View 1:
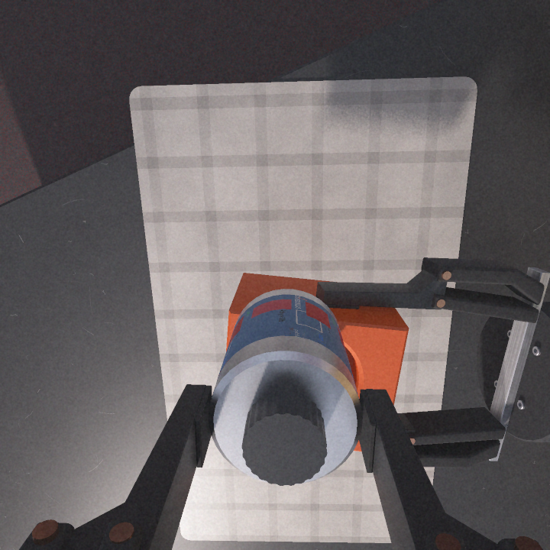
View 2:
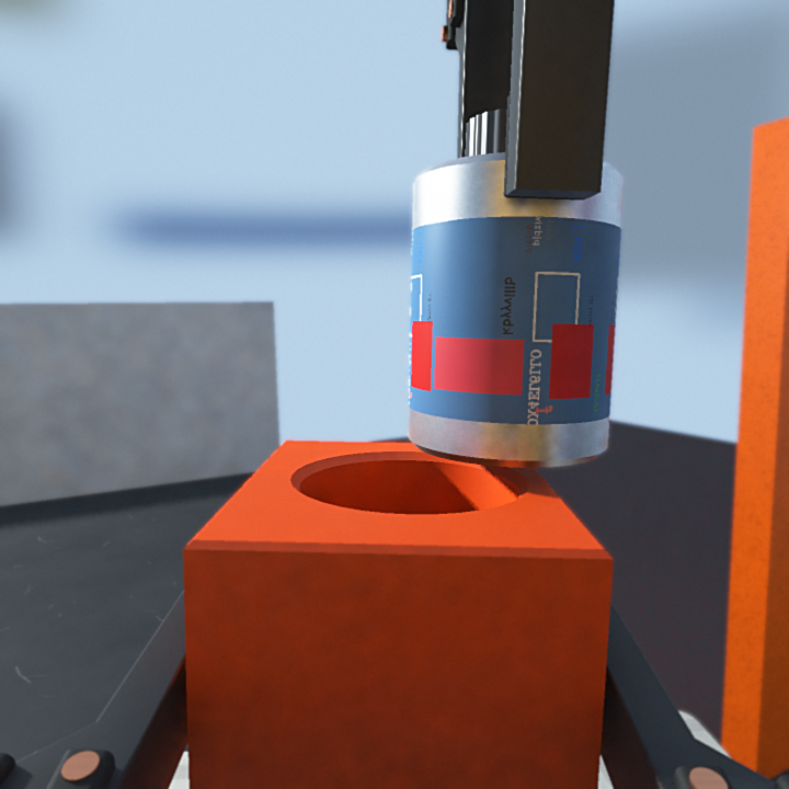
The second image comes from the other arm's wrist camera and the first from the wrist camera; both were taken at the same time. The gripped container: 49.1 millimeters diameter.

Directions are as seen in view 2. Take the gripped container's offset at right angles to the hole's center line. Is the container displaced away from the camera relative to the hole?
Yes
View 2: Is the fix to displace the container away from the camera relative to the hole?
No
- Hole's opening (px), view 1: [307, 381]
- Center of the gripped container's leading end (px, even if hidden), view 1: [286, 338]
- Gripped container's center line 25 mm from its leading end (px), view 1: [286, 363]
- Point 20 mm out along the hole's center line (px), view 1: [308, 404]
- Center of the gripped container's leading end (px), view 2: [504, 446]
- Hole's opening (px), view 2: [409, 477]
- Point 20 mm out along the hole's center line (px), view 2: [411, 392]
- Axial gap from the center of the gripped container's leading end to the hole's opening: 5.2 mm
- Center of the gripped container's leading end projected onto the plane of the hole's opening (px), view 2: [503, 466]
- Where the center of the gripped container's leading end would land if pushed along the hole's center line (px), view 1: [286, 333]
